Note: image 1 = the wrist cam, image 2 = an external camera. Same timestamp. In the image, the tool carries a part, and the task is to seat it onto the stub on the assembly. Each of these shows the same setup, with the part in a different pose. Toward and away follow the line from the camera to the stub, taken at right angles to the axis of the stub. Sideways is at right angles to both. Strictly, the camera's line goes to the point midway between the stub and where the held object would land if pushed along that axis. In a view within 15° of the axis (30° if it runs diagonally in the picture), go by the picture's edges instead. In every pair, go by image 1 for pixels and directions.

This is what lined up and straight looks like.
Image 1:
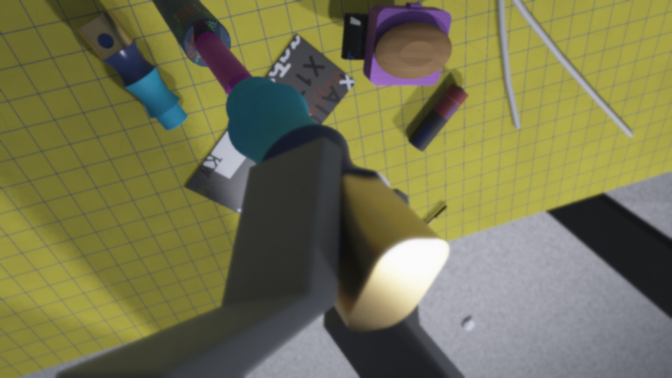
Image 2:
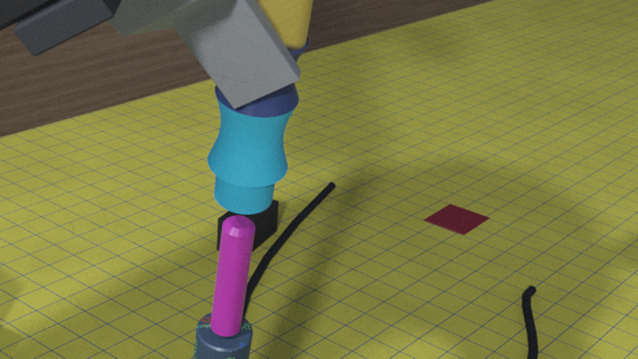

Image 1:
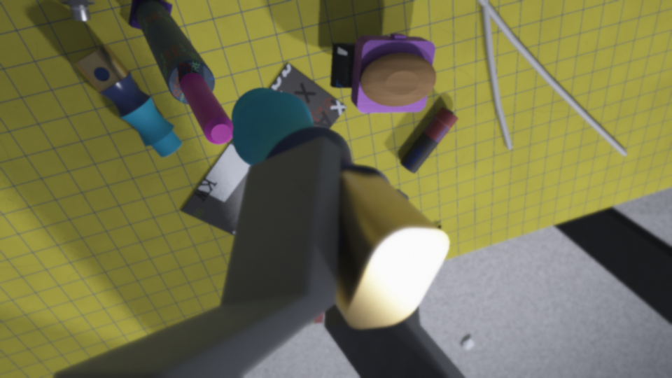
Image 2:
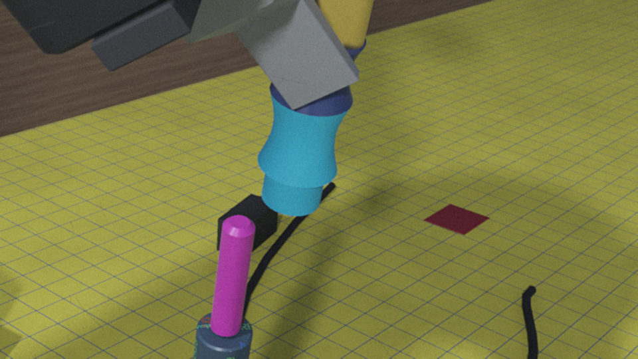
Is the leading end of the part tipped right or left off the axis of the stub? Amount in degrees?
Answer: 1° right
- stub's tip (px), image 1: (221, 133)

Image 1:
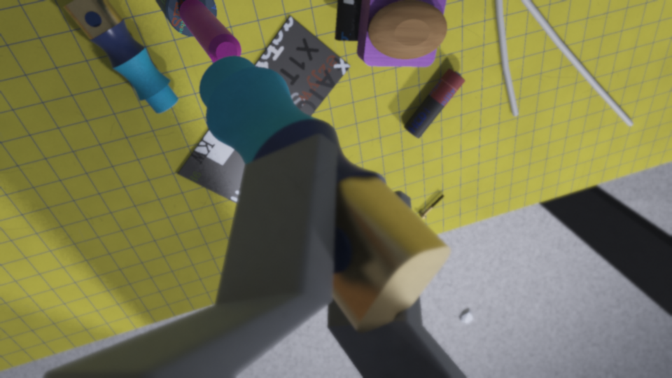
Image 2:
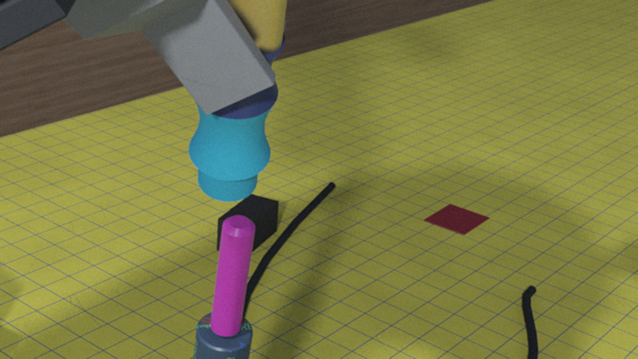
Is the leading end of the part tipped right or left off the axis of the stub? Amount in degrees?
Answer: 6° left
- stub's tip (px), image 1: (226, 52)

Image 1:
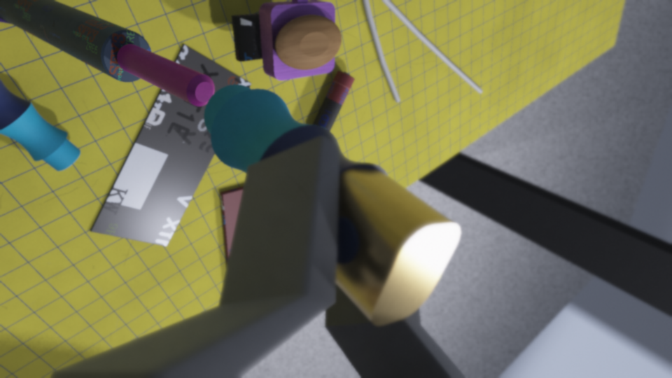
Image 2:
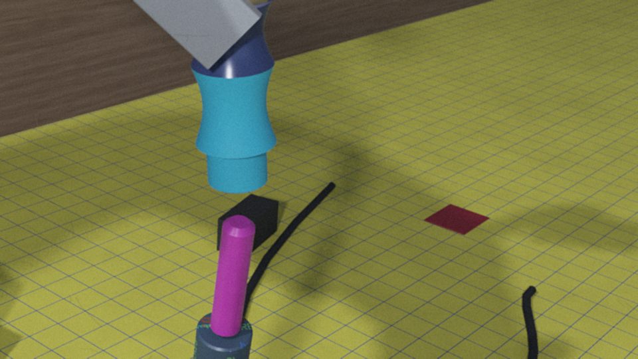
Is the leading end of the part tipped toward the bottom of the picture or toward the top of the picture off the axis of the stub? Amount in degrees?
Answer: 9° up
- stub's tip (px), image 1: (204, 92)

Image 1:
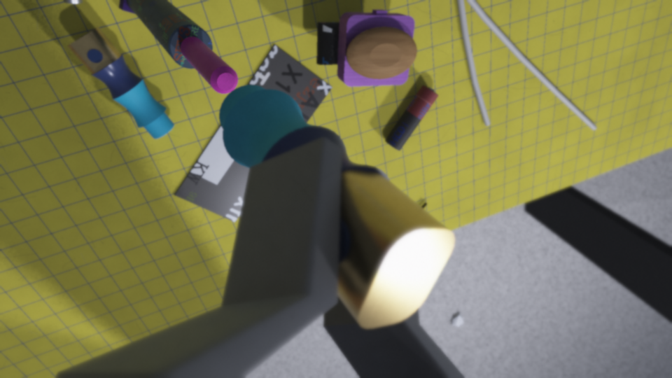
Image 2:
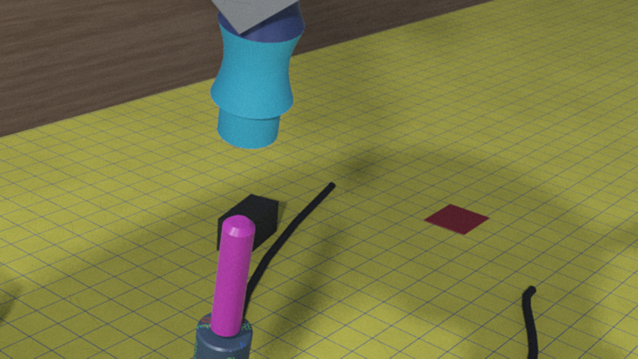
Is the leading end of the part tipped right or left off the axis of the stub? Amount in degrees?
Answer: 0°
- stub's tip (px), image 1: (226, 81)

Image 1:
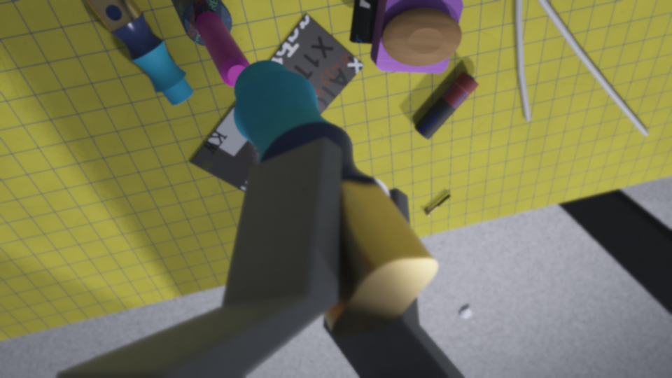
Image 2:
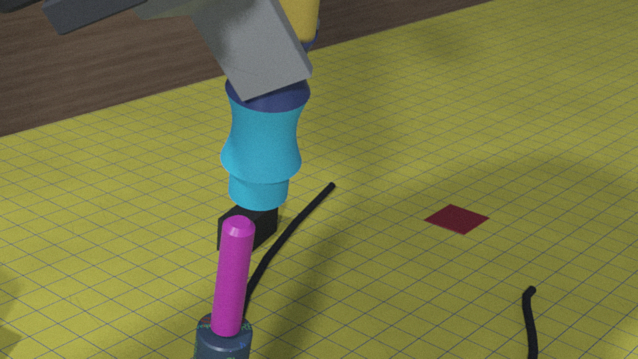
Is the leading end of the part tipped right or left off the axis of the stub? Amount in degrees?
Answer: 2° right
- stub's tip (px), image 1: (238, 74)
